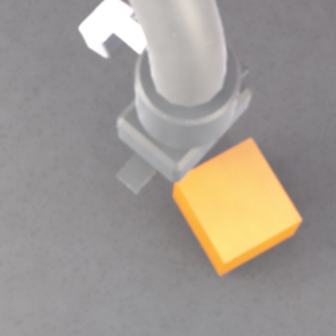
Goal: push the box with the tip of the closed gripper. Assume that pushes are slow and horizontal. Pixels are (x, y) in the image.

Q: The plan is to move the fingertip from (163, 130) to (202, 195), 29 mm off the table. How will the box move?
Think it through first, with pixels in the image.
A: In the image, it goes mostly down.
The center of mass is at (235, 207).
The push's line passes left of the center of mass.
Pushing down, left of the center of mass, turns it counterclockwise.
Answer: It slides, and turns counterclockwise by about 15° (seen from above).
